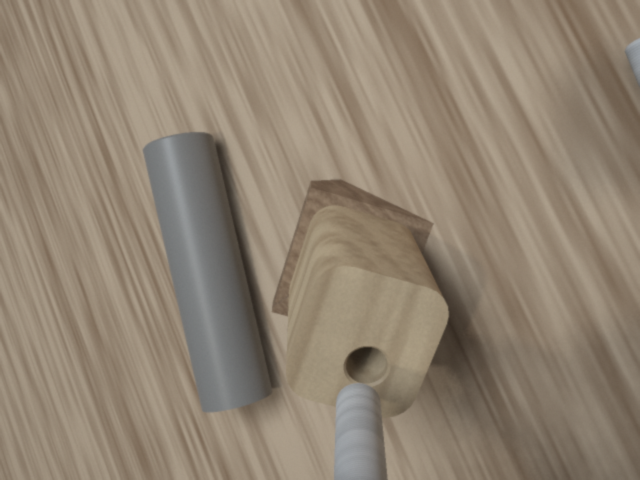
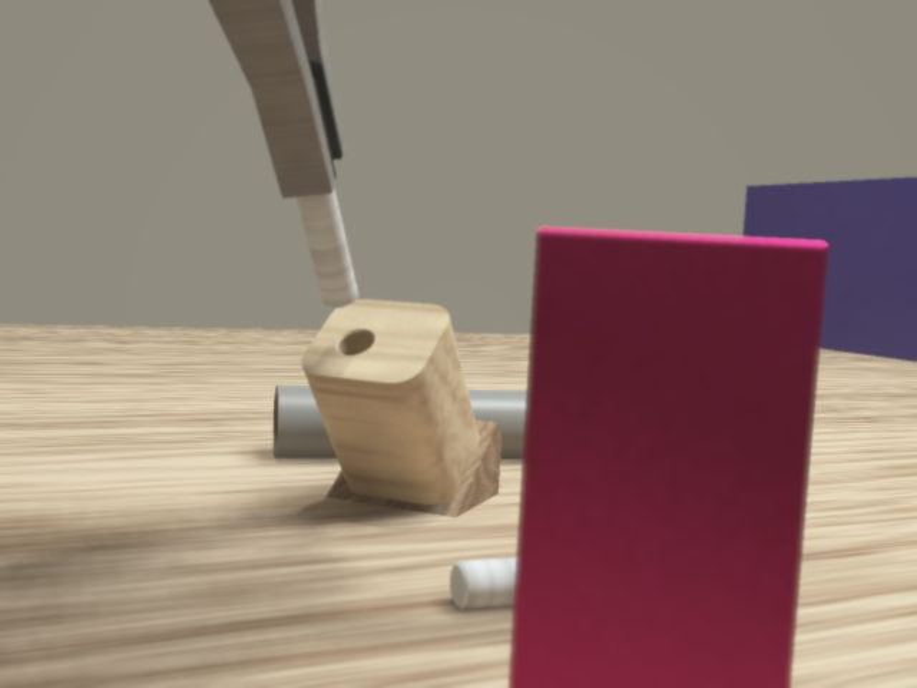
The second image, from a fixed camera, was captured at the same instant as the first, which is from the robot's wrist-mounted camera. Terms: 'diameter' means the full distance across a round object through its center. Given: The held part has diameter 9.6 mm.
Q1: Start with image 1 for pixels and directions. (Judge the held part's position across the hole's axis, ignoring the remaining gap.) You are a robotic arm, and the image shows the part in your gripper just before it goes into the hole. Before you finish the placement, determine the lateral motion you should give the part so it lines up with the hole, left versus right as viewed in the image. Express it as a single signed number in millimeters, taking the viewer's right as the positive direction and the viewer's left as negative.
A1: +3 mm
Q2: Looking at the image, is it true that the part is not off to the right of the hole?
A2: Yes
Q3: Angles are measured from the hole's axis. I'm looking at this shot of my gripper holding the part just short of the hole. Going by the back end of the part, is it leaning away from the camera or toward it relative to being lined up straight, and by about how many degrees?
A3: Toward the camera, 3.6°
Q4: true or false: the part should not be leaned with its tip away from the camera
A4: true
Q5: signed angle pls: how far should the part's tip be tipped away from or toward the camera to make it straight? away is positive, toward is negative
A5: -3.6°
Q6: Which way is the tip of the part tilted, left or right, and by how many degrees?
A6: Right, 3.5 degrees
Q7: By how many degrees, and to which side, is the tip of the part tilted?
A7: 3.5° to the right
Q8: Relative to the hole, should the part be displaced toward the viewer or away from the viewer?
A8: Toward the viewer
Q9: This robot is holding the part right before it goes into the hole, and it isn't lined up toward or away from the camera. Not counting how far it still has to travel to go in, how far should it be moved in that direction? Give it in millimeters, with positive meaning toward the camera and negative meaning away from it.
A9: +1 mm
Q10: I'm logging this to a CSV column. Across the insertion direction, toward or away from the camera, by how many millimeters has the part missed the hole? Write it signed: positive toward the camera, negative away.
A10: -1
